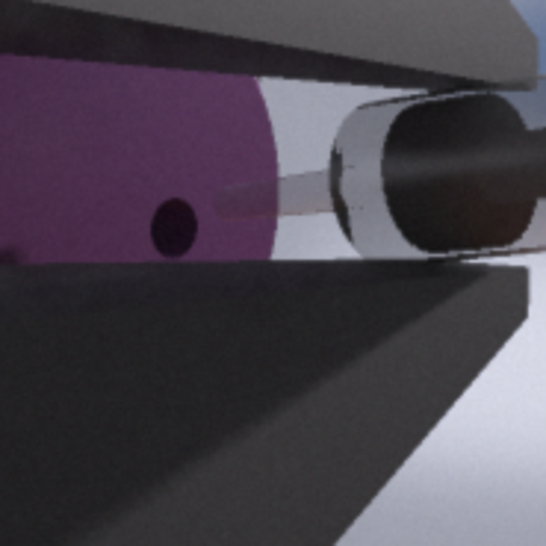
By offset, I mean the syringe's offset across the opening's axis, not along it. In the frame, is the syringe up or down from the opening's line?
It's up from the line in the frame.
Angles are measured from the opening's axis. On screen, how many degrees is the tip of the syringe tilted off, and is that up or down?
7°, down
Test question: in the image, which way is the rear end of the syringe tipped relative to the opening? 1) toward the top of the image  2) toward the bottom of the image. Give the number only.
1
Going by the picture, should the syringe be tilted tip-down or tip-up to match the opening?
tip-up
